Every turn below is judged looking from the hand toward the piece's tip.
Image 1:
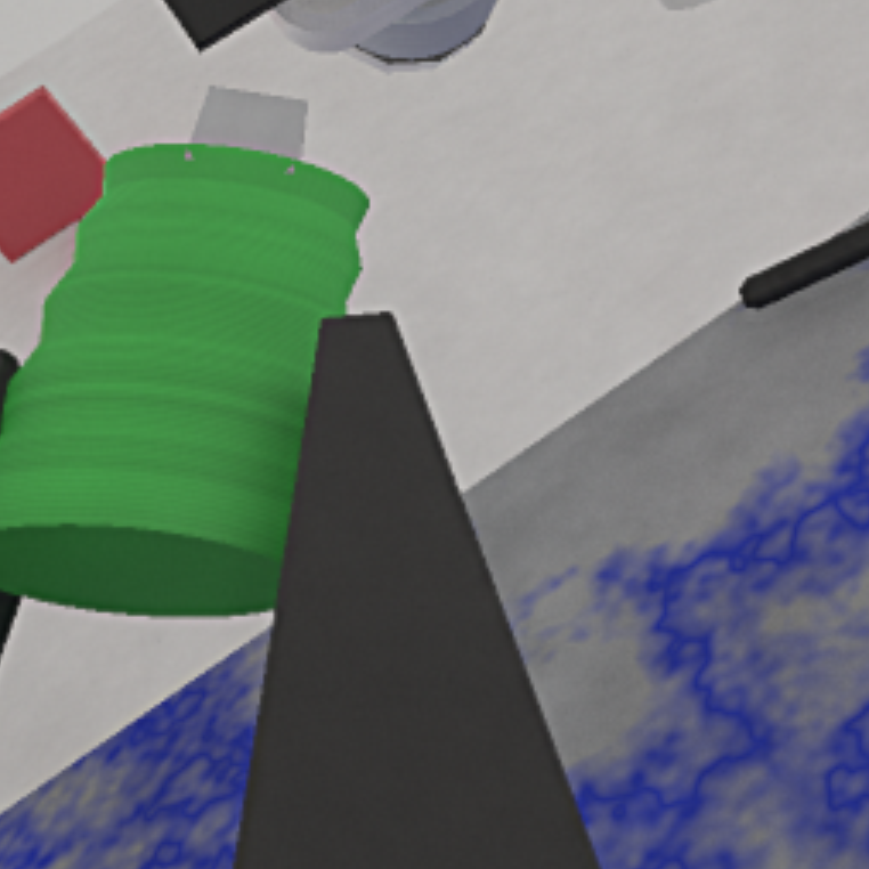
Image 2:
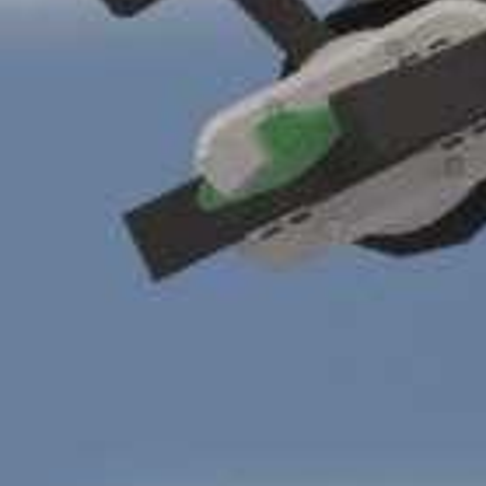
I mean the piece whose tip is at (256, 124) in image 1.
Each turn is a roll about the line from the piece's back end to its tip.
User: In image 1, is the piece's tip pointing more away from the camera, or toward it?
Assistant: away

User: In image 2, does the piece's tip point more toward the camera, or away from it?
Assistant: toward

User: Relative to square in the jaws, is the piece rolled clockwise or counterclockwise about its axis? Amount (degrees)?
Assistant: 15 deg clockwise

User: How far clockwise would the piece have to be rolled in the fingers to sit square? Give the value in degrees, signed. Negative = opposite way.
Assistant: -15
